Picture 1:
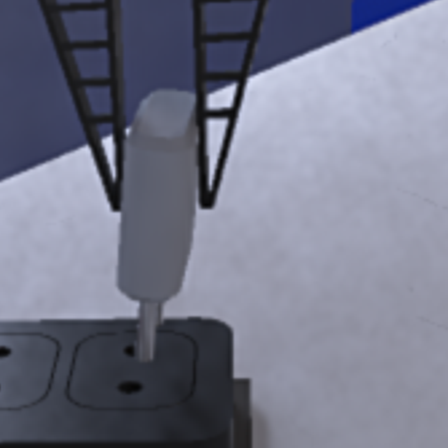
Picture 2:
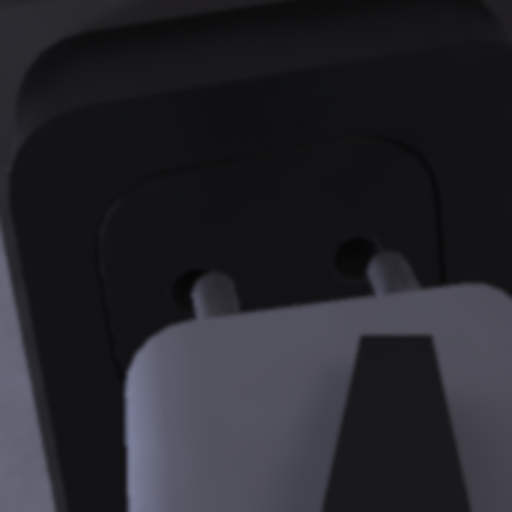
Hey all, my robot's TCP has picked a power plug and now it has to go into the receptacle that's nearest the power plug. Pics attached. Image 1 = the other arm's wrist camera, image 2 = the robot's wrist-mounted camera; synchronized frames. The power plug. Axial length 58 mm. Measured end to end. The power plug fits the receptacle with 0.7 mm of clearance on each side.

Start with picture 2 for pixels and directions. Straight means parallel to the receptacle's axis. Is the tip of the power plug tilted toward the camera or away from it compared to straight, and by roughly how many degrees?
Away from the camera, 7°
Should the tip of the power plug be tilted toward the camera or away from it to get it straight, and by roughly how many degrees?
Toward the camera, 7°
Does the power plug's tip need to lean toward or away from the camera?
It needs to lean toward the camera.
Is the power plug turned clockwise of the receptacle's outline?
Yes.
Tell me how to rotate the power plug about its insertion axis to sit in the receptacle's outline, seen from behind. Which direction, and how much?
Counterclockwise, 4 degrees
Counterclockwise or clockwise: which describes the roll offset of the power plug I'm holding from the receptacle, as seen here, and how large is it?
Clockwise, 4°.
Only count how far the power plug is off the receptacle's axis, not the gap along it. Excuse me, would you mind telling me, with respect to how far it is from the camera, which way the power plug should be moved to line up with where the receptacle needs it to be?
Farther from the camera
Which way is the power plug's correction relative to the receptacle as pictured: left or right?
Left
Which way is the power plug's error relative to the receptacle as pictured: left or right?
Right
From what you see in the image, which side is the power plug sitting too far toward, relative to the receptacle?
The right
